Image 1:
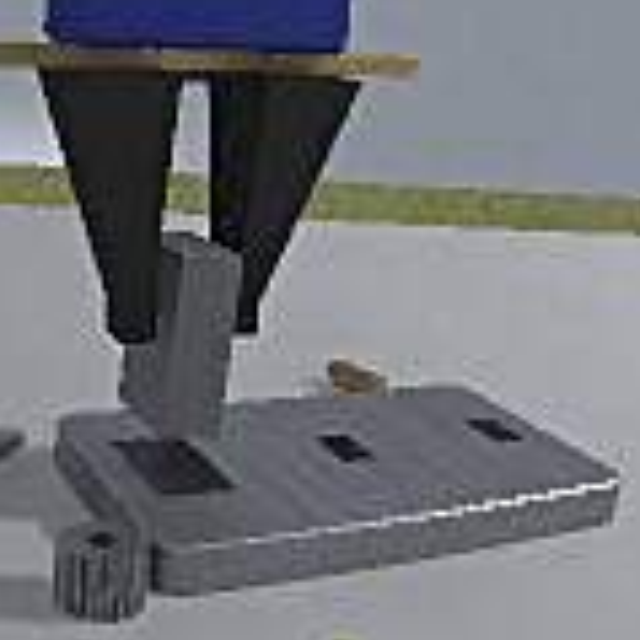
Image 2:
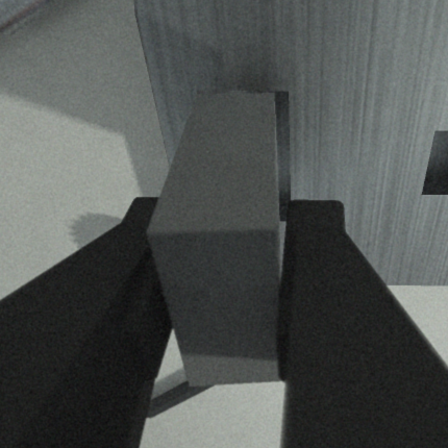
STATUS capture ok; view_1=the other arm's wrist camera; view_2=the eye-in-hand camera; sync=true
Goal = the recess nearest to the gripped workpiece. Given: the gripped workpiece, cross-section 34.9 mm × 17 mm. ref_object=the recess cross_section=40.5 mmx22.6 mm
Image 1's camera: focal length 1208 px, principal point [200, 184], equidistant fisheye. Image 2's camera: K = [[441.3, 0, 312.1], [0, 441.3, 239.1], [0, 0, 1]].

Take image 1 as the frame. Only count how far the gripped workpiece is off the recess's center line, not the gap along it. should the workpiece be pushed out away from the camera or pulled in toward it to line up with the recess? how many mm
pulled in toward the camera, 6 mm
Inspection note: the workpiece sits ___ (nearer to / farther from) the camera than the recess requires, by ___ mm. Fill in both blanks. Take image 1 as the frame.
Farther from, 6 mm
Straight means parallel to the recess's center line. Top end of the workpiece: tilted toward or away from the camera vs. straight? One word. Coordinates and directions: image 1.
away
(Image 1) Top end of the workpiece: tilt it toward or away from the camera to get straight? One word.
toward
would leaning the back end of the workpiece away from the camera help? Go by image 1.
no
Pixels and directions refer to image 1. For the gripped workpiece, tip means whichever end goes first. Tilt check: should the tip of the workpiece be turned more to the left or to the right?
right
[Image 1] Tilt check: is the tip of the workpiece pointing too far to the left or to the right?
left
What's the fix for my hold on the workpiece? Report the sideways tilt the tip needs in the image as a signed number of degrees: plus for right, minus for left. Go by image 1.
3°
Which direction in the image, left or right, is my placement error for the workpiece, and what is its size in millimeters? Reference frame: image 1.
Left, 2 mm
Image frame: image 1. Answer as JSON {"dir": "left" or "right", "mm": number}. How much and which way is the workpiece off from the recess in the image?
{"dir": "left", "mm": 2}
